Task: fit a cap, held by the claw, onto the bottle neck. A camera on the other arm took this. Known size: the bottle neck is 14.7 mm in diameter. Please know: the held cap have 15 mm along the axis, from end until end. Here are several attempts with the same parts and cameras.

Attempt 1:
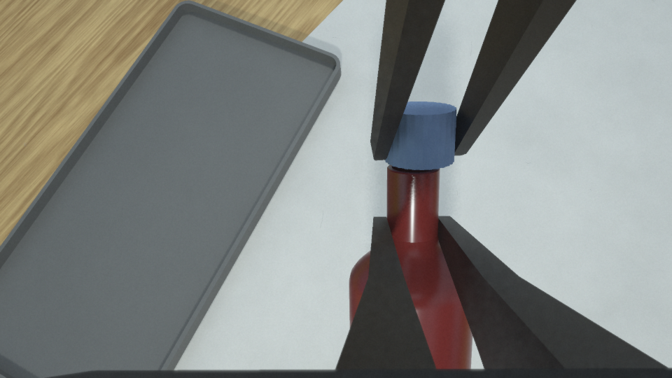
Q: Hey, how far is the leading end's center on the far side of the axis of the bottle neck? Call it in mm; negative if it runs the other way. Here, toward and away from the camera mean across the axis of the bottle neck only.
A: 2
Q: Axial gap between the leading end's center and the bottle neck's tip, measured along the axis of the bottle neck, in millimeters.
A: 2 mm

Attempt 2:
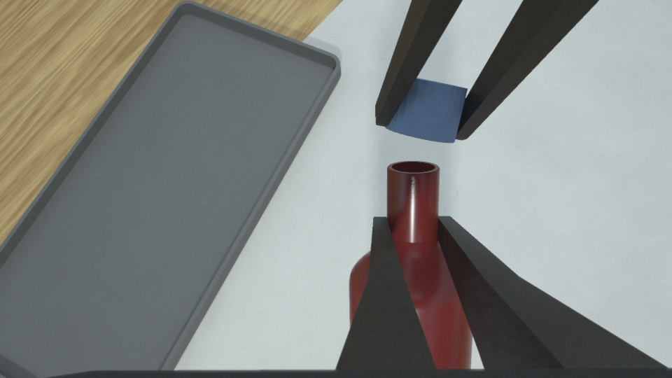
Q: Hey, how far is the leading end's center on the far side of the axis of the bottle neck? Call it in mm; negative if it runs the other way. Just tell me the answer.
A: 0
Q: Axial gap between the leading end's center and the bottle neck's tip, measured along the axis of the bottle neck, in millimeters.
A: 9 mm

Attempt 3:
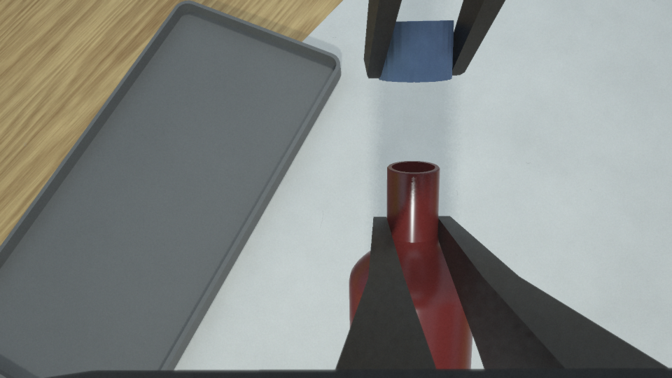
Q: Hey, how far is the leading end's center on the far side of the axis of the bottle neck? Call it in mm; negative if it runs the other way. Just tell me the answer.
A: 0
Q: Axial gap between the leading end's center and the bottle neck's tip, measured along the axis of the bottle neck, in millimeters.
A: 24 mm
